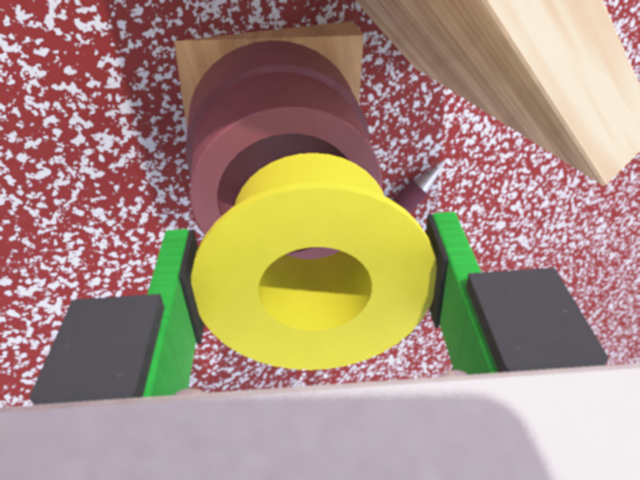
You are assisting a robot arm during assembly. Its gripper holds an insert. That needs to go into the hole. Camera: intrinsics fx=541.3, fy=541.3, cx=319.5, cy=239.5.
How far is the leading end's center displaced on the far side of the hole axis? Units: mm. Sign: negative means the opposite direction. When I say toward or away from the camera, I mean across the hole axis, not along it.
-3
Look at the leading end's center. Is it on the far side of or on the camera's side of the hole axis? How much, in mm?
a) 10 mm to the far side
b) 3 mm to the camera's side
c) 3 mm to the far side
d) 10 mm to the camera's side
b
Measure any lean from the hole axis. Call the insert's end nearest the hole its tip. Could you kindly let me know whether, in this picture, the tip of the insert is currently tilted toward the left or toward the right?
The tip is tilted toward the right.
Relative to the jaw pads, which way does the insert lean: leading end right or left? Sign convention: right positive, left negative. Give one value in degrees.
0
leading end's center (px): [311, 221]
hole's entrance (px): [288, 198]
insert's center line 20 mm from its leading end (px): [314, 277]
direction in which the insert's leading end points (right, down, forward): [-0.05, -0.61, 0.79]
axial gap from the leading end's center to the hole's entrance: 17 mm
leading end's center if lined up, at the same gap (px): [296, 236]
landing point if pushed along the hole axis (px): [301, 184]
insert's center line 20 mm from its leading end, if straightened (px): [324, 276]
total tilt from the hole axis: 6°
